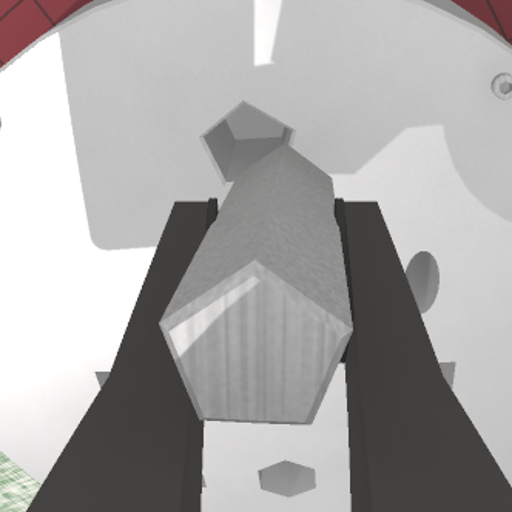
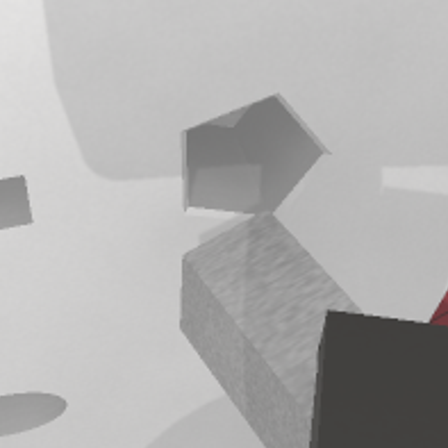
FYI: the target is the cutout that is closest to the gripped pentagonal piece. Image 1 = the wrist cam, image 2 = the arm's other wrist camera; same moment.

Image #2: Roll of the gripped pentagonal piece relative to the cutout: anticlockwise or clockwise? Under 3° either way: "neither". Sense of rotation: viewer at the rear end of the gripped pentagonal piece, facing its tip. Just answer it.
Clockwise
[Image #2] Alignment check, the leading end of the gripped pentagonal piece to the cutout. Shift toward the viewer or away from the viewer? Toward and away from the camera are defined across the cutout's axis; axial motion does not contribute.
Toward
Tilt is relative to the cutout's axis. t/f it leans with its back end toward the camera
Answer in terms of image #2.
false
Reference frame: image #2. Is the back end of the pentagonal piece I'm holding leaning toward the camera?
No.
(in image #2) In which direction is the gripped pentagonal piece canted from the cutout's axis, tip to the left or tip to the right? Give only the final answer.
Left
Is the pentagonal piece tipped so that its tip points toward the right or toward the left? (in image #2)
Its tip points toward the left.
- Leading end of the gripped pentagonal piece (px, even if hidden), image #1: (284, 190)
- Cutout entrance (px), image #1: (248, 148)
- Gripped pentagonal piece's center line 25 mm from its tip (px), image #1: (278, 223)
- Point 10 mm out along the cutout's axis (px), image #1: (245, 167)
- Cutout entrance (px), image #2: (250, 164)
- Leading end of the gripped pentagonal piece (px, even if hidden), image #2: (235, 271)
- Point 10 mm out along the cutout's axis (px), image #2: (268, 208)
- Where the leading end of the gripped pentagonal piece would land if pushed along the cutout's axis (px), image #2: (216, 216)
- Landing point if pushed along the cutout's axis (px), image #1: (285, 165)
